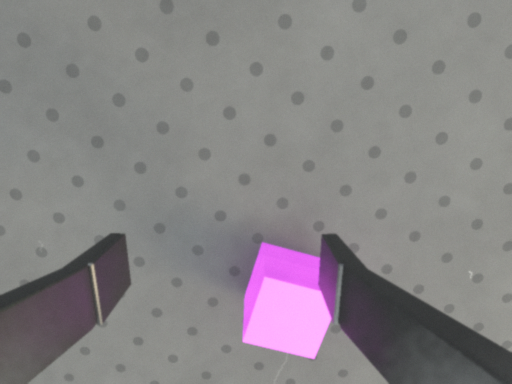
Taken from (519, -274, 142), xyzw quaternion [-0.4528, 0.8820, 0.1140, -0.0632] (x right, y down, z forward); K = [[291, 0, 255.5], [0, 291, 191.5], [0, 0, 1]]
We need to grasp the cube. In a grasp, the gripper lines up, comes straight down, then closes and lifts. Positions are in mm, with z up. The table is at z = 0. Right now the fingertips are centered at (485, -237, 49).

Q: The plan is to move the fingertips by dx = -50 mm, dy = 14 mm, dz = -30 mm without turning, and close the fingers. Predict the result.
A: It's held firmly, and lifts cleanly.

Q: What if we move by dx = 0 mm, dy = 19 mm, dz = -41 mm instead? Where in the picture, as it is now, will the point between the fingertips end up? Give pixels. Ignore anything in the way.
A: (201, 240)

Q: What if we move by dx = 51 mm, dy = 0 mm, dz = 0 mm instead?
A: (126, 139)

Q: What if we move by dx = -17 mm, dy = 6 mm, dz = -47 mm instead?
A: (244, 246)

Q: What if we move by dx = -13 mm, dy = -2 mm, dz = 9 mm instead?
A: (250, 298)
